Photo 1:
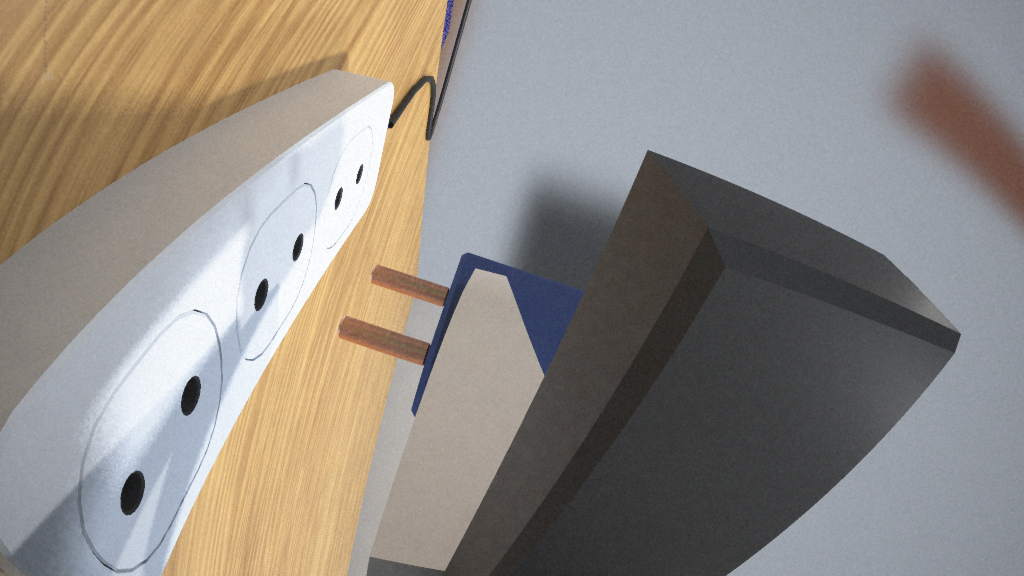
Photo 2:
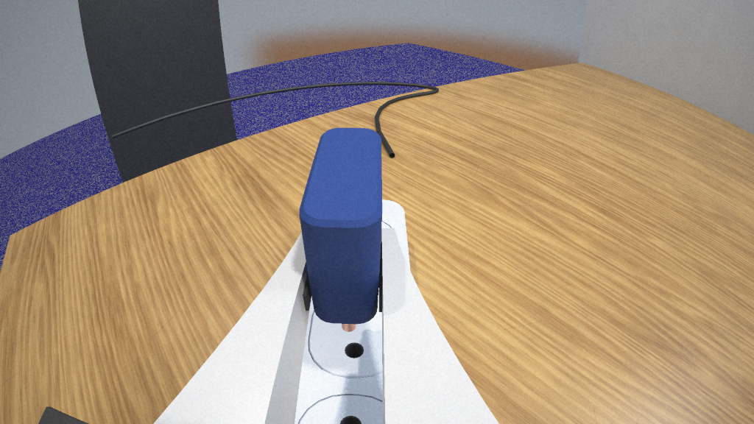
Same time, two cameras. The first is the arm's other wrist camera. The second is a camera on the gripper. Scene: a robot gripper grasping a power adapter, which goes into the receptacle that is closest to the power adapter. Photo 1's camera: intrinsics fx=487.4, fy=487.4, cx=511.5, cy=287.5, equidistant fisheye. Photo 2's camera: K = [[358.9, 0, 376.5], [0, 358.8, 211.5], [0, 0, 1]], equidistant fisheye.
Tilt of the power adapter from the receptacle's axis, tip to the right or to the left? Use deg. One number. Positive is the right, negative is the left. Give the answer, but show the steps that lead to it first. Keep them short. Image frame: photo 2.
Tip at (350, 301)
30 mm back along its center line: (347, 230)
If it were straight, that would be at (345, 226)
The difference has a component of 2.3 px to the right
At about 3.85 px/mm, that's 2.3 / 3.85 = 0.6 mm
Its rear end leans asin(0.6 / 30) = 1° that way, so its tip points to the left
=> -1

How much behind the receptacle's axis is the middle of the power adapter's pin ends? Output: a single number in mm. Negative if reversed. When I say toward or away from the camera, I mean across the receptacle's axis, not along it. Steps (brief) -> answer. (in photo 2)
Photo 2: tip at (350, 301), receptacle at (355, 328)
Photo 1: tip at (357, 297), receptacle at (280, 269)
Let g be the gap along the axis, d the offset away from photo 2's camera, and s the offset to the right in photo 2
s ≈ -1.0 mm
In photo 2 it looks 8.5 mm out along the axis: 0.59 g + 0.81 d + 0.01 s = 8.5
In photo 1 it looks 16.3 mm out along the axis: 0.95 g + 0.24 d + 0.22 s = 16.3
Solving: g = 18.1 mm, d = -2.6 mm
=> -2.6

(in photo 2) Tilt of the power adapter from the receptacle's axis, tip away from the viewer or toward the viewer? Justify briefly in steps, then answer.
If it were straight, the power adapter would be seen about 40° from end-on
It's seen about 37° from end-on
Its rear end leans 40 - 37 = 3° toward the viewer, so its tip points away from the viewer
=> away

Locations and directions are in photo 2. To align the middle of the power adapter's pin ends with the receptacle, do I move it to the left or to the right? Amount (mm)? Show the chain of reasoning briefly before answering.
Tip at (350, 301), receptacle at (355, 328)
Gap along the axis ≈ 18.1 mm
Pushed straight in, it lands at (353, 334)
Its miss has a component of 2.8 px to the left
Scale that way ≈ 2.82 px/mm
Offset = 2.8 / 2.82 = 1.0 mm
=> right, 1.0 mm
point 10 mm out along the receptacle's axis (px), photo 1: (324, 281)
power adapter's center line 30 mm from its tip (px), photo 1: (501, 344)
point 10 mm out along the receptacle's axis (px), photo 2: (354, 310)
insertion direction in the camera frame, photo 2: [0.00, 0.82, 0.58]
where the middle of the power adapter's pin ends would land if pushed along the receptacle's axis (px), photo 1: (275, 273)

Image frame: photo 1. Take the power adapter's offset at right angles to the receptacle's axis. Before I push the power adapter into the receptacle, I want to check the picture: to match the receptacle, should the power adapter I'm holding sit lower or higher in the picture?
higher

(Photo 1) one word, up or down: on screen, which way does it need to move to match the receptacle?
up
